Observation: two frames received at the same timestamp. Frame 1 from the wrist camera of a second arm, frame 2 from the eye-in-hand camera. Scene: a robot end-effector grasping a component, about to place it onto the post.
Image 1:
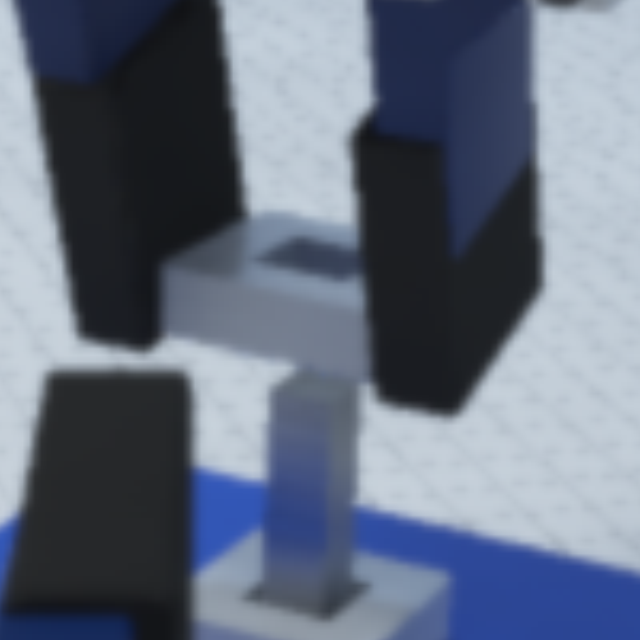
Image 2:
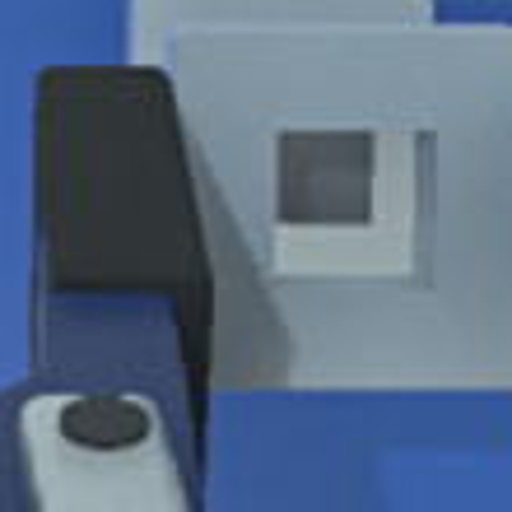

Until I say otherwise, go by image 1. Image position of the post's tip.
[315, 384]
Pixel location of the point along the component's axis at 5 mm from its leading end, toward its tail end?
[318, 281]
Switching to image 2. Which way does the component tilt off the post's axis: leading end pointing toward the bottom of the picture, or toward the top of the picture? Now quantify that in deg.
Down, 2 degrees
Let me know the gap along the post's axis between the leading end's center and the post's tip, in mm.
7 mm
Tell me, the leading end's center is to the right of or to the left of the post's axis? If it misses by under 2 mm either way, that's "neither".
neither
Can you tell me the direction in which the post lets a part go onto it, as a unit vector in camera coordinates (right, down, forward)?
[0.00, -0.11, 0.99]
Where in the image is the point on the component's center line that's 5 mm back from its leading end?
[349, 206]
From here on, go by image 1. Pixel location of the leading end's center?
[314, 327]
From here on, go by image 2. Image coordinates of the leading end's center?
[336, 198]
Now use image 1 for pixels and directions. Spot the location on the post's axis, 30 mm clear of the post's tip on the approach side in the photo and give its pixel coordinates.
[327, 106]
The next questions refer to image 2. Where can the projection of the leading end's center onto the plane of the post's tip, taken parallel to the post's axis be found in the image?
[322, 185]
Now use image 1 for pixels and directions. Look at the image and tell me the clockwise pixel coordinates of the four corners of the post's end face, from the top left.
[268, 388], [300, 367], [362, 380], [331, 402]
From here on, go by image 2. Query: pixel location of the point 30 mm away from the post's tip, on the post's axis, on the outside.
[396, 237]
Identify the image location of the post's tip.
[322, 174]
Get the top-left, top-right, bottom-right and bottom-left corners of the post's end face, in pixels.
[273, 123], [375, 125], [371, 225], [270, 224]
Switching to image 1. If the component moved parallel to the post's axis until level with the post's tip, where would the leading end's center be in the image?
[312, 387]
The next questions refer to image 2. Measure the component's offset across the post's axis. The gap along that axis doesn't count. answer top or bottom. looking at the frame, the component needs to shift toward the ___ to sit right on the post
top
